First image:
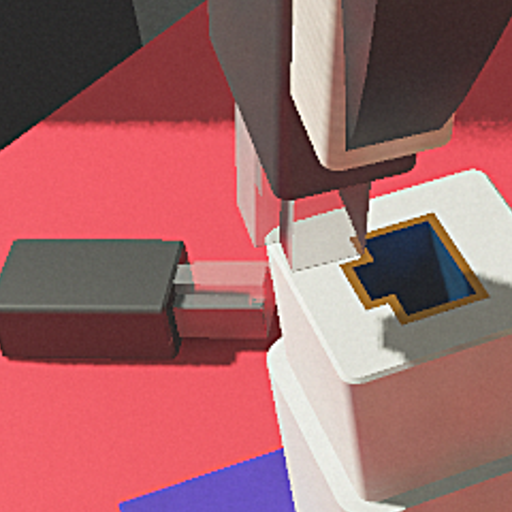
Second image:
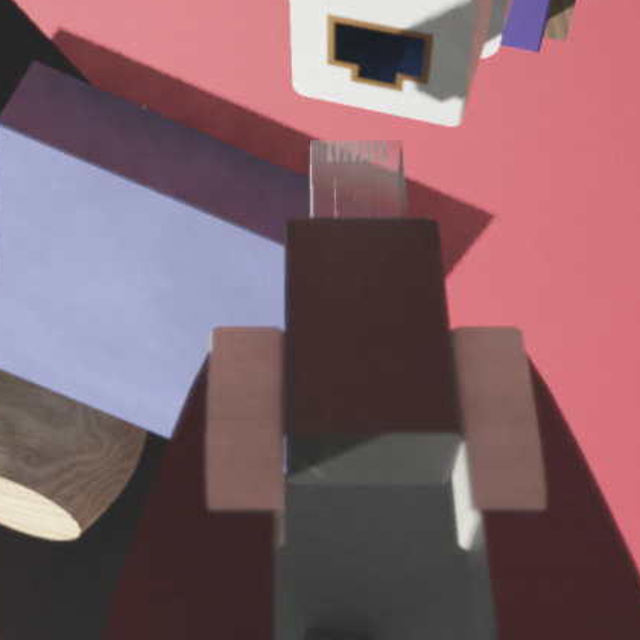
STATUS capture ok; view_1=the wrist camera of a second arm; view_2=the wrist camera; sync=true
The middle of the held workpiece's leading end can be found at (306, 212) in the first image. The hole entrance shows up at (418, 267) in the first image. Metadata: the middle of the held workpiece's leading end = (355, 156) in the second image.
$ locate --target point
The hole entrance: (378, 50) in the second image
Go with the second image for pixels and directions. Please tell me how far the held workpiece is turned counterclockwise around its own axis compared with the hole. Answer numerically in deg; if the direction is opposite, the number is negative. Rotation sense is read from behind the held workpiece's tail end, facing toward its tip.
-1.3
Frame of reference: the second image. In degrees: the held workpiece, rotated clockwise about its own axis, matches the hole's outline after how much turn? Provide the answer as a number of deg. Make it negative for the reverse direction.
-1.3
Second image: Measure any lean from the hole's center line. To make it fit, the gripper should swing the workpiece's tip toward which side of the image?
Right
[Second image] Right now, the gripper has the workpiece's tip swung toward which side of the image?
Left
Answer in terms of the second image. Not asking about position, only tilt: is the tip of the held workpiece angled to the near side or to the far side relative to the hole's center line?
Far side
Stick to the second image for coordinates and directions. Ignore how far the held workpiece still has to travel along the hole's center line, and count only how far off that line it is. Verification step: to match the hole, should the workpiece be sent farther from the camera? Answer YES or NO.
NO
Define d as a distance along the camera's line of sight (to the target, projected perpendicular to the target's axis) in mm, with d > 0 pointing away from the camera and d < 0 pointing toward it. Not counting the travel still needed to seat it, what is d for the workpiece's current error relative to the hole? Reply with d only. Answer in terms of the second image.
10
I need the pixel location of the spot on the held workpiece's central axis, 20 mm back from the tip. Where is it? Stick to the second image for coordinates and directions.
(361, 279)
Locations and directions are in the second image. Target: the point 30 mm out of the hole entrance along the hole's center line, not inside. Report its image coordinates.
(310, 229)
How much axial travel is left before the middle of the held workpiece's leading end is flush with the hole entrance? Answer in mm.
10 mm
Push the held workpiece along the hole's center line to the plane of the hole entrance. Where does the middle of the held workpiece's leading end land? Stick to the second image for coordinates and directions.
(374, 102)
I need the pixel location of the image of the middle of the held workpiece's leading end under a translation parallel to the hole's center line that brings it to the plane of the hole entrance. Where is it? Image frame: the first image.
(319, 296)
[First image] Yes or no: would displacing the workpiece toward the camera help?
No
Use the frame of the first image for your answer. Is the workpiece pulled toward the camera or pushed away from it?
pulled
